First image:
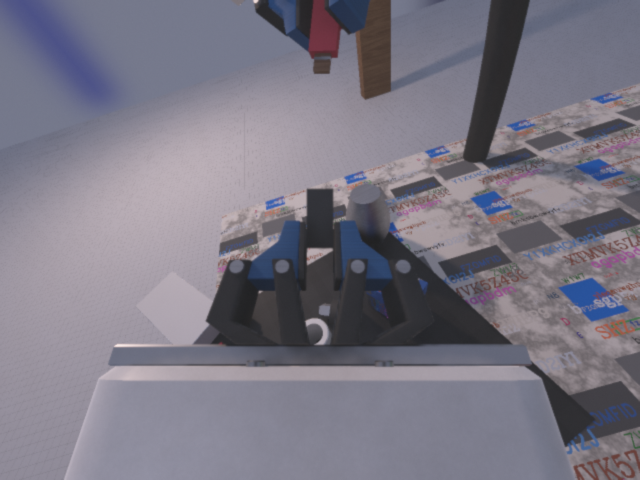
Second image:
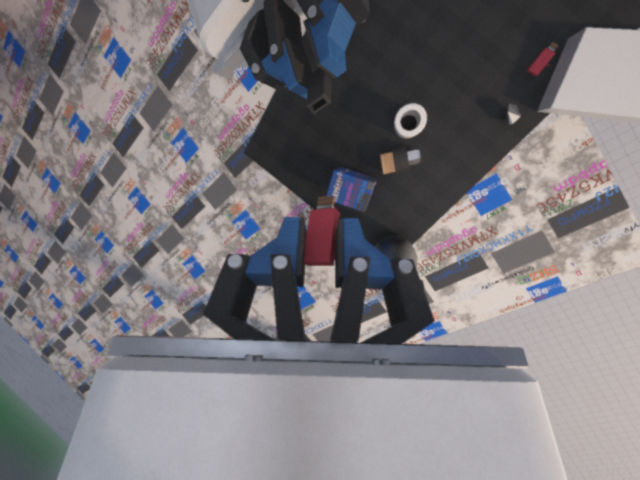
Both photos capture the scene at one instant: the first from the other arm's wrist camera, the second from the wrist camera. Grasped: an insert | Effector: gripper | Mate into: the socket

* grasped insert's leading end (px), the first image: (321, 72)
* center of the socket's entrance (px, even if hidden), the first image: (320, 189)
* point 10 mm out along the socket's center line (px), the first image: (320, 163)
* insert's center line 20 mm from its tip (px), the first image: (326, 21)
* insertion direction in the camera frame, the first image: [0.00, 1.00, 0.10]
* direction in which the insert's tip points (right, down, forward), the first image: [-0.11, 0.99, 0.10]
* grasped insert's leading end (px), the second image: (326, 197)
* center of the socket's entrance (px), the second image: (318, 104)
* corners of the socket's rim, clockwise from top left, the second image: (310, 106), (323, 97), (326, 102), (314, 111)
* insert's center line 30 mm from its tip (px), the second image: (318, 263)
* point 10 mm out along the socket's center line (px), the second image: (317, 118)
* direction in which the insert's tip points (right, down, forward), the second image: [0.12, -0.92, 0.36]
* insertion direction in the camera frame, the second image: [0.03, -0.91, 0.42]
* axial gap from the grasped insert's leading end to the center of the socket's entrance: 49.5 mm
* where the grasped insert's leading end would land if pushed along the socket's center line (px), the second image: (328, 117)
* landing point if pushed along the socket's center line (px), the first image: (321, 191)

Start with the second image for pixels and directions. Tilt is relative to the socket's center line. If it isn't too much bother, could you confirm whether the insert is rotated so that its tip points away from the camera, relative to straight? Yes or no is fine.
No

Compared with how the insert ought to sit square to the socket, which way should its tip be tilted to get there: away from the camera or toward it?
Away from the camera

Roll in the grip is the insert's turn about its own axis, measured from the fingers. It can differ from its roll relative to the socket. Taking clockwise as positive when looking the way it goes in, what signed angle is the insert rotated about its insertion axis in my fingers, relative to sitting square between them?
-24.7°

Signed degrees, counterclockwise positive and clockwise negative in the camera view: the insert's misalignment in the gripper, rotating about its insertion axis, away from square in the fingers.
24.7°

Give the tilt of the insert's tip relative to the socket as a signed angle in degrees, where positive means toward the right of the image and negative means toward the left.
+5.3°

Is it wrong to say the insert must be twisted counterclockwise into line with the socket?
No

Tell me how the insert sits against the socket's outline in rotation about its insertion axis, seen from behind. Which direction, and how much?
Clockwise, 13.7 degrees

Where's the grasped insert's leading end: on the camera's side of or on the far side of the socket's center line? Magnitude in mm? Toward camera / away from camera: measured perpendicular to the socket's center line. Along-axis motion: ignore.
far side, 7.2 mm

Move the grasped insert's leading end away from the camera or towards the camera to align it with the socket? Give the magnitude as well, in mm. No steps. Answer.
towards, 7.2 mm

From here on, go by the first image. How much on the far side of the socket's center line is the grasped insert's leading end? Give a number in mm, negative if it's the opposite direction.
8.8

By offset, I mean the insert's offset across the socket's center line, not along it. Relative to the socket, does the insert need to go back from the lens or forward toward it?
Forward toward the lens, 8.8 mm.
